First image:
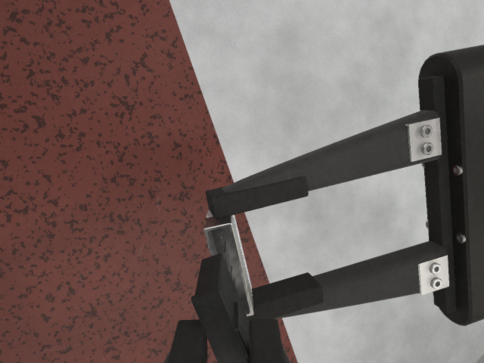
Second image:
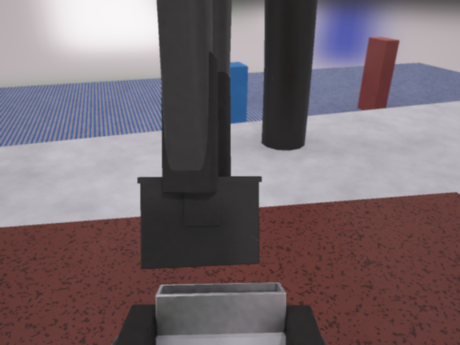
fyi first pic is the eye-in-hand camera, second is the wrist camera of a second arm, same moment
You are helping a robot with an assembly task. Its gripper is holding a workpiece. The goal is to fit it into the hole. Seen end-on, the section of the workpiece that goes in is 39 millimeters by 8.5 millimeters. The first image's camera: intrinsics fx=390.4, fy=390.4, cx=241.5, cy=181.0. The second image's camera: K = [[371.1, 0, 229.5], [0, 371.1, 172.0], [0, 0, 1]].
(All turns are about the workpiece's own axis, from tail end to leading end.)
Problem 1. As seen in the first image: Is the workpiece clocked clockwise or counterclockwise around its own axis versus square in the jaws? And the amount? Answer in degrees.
counterclockwise, 19°

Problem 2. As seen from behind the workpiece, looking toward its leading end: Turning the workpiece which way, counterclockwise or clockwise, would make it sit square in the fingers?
clockwise

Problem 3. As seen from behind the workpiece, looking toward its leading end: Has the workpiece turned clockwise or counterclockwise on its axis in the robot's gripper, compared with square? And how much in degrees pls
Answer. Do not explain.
counterclockwise, 19°

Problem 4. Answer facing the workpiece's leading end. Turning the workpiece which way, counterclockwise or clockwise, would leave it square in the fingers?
counterclockwise
